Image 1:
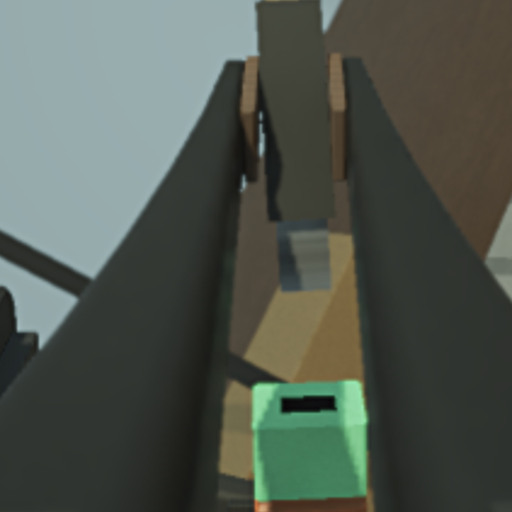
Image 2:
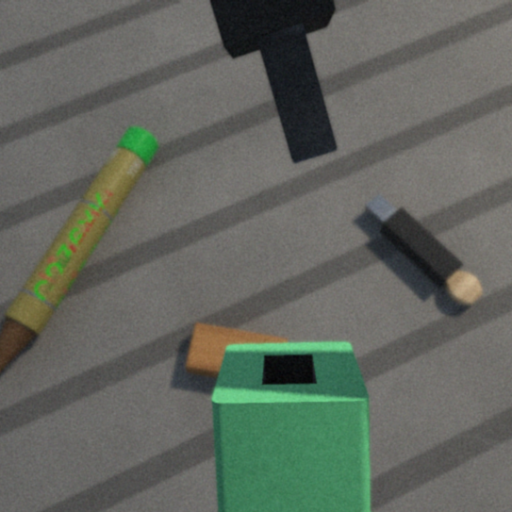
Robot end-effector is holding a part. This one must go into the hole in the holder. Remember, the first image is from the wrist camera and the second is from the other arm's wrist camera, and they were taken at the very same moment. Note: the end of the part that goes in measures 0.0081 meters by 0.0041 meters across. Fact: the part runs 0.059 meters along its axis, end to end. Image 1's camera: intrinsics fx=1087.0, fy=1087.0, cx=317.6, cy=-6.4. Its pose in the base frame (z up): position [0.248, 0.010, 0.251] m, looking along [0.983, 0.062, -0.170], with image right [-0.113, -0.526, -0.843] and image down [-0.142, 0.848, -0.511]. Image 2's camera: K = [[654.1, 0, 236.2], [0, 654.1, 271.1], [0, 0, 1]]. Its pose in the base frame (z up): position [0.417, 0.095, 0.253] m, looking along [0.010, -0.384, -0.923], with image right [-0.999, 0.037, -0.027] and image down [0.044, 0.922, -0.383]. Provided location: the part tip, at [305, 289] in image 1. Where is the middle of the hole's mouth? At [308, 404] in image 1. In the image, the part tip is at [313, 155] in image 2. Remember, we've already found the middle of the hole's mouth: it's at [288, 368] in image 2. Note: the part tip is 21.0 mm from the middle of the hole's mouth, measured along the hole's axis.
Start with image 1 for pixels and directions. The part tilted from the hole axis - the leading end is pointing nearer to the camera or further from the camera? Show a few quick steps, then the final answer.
If it were straight, the part would be seen about 66° from end-on
It's seen about 81° from end-on
Its tail end leans 81 - 66 = 15° further from the camera, so its leading end points nearer to the camera
Final answer: nearer
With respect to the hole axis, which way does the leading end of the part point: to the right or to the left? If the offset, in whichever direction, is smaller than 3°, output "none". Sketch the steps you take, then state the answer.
Leading end at [305, 289]
30 mm back along its center line: [294, 98]
If it were straight, that would be at [302, 103]
The difference has a component of 8.5 px to the left
At about 6.37 px/mm, that's 8.5 / 6.37 = 1.3 mm
Its tail end leans asin(1.3 / 30) = 2° that way, so its leading end points to the right
Final answer: none
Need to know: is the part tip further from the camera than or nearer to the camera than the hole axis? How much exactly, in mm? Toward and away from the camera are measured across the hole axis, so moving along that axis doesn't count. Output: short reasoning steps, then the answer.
Image 1: leading end at [305, 289], hole at [308, 404]
Image 2: leading end at [313, 155], hole at [288, 368]
Let g be the gap along the axis, d the offset away from image 1's camera, and s the offset to the right in image 1
s ≈ 0.0 mm
In image 1 it looks 16.9 mm out along the axis: 0.87 g + 0.48 d = 16.9
In image 2 it looks 3.0 mm across the axis (right is positive): -1.0 d + 0.03 s = 3.0
Solving: g = 21.1 mm, d = -3.0 mm
Final answer: nearer, 3.0 mm
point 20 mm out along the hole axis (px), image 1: [305, 287]
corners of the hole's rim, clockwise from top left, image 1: [280, 397], [335, 394], [337, 411], [280, 413]
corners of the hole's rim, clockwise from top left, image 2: [264, 355], [312, 354], [317, 383], [261, 384]
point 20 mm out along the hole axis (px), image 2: [282, 167]
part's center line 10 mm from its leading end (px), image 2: [283, 49]
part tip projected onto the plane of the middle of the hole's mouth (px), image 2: [318, 368]
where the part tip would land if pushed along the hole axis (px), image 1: [308, 413]
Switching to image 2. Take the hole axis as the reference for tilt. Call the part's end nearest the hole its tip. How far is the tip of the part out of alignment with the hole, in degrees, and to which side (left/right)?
15 degrees, right
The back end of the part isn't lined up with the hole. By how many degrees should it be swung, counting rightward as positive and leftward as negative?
+15°
